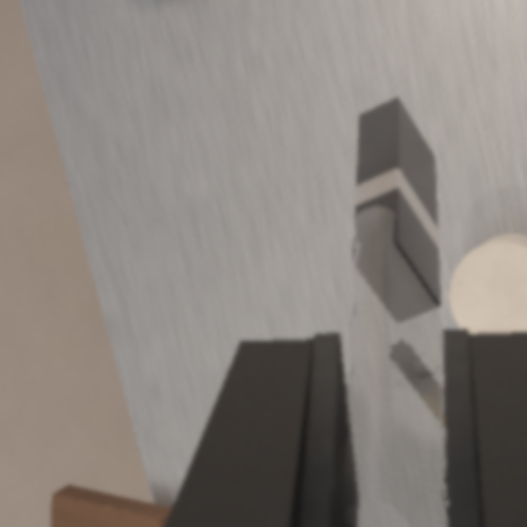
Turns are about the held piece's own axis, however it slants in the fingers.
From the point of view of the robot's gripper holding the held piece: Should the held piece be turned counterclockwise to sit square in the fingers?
no
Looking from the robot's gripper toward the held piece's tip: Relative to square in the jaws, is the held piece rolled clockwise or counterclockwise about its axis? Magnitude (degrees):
counterclockwise, 26 degrees
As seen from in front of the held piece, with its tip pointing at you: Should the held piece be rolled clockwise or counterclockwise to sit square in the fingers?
counterclockwise
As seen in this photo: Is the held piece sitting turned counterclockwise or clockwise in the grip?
counterclockwise
